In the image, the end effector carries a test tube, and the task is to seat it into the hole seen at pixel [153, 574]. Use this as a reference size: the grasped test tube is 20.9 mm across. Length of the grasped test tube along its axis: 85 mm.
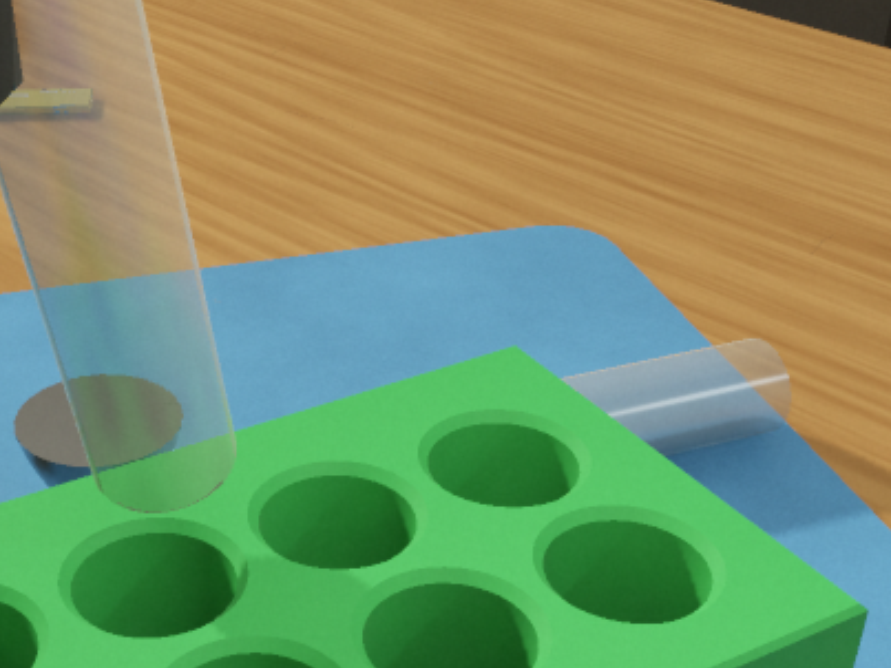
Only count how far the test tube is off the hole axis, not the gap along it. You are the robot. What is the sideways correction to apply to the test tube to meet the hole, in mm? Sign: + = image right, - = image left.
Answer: -3 mm

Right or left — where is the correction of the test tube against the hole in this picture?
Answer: Left

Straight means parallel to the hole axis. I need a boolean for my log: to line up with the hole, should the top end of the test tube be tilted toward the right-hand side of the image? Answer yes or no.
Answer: yes

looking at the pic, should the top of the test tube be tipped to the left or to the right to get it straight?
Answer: right

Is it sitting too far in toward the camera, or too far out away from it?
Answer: Too far out away from it

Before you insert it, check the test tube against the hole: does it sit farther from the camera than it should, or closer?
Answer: Farther

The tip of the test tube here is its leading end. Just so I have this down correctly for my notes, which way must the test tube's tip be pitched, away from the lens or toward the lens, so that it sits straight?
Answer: Toward

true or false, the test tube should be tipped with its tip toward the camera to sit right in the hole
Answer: true

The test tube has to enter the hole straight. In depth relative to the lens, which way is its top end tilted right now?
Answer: Toward the lens
